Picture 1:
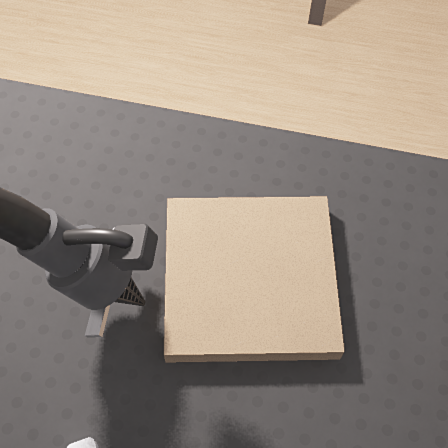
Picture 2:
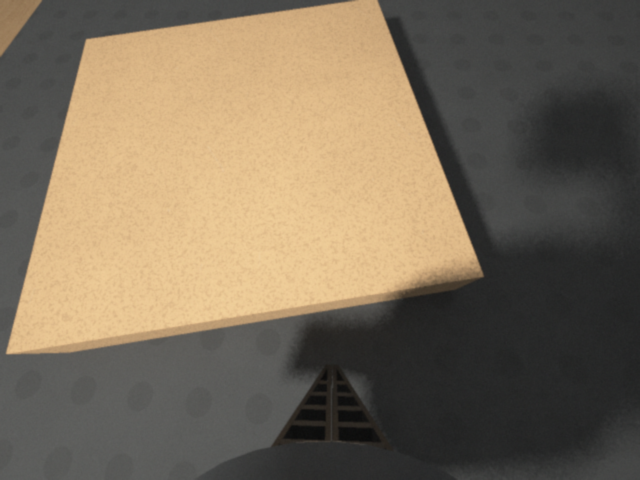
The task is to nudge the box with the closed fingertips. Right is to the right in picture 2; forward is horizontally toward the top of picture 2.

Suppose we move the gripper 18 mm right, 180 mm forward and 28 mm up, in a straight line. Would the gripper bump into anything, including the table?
Yes.

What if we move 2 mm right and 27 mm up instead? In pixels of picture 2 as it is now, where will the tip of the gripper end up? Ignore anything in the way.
[339, 374]

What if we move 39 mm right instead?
[426, 369]
